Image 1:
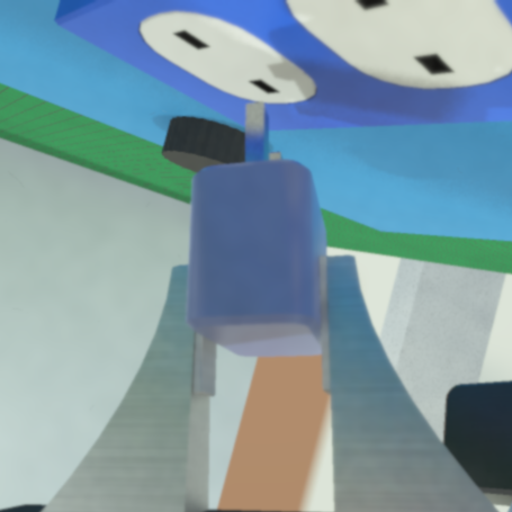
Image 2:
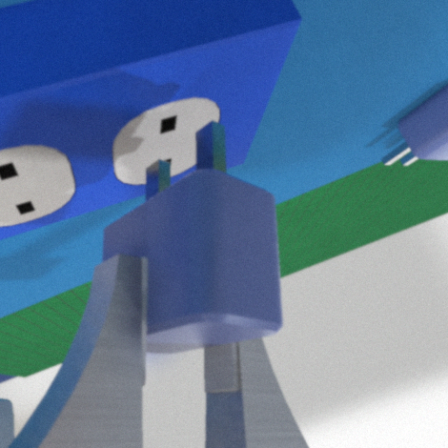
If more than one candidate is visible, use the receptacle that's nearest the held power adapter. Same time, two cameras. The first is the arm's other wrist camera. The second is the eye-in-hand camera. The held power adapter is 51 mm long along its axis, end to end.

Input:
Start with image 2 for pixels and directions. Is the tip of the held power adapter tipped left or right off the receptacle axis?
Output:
Right
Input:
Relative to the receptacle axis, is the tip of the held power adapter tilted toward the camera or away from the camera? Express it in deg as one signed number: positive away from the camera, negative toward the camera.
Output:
6
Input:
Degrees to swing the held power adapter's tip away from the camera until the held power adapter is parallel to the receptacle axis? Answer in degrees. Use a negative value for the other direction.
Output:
-6
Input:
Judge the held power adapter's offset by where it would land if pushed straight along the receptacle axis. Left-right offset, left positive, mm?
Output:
-4.1 mm
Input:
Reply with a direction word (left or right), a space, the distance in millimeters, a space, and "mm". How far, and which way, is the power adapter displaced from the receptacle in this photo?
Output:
right 4.1 mm
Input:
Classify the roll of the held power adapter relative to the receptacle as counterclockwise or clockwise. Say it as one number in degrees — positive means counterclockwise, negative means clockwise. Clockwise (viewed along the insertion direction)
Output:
-33
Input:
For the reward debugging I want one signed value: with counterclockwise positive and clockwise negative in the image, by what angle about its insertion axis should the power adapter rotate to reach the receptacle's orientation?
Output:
33°
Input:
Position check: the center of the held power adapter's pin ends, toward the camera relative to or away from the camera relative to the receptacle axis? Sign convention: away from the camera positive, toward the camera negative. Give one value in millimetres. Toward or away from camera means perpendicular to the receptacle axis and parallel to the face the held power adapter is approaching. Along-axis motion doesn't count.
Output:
-14.9
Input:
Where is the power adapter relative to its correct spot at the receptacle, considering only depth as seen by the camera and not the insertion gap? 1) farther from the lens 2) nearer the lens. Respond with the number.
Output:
2
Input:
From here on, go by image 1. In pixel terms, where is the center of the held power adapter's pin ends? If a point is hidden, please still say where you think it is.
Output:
[267, 135]
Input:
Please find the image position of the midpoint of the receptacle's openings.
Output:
[230, 64]
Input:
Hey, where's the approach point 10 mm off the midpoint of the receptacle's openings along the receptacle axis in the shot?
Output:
[218, 107]
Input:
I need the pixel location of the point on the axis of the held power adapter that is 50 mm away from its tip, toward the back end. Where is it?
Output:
[267, 339]
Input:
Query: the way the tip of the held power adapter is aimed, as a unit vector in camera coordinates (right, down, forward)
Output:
[0.00, -0.96, 0.29]
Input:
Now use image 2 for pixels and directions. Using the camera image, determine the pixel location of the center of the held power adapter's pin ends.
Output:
[182, 147]
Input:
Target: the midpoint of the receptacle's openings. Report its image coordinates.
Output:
[166, 146]
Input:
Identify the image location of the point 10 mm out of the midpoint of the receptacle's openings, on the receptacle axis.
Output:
[178, 175]
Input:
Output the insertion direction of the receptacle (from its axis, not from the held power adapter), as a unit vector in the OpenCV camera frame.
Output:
[-0.36, -0.90, 0.25]
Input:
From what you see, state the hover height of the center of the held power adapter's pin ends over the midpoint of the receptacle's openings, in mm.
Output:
10.2 mm
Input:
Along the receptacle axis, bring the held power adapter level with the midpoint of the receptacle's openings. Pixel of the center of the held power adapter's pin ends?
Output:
[168, 115]
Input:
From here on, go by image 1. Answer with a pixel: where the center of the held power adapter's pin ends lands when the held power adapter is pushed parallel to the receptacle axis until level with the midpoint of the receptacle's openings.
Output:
[278, 94]
